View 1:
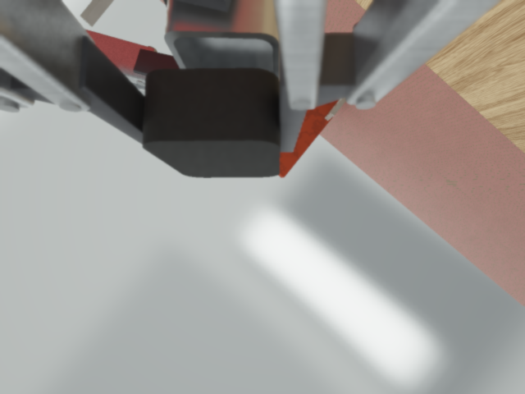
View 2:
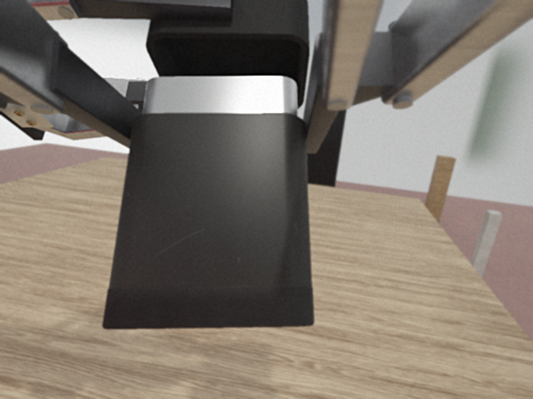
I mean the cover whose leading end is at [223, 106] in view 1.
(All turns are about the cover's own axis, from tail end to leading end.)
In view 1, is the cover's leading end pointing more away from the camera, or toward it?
away
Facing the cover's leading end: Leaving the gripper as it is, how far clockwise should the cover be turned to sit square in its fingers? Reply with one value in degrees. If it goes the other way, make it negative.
0
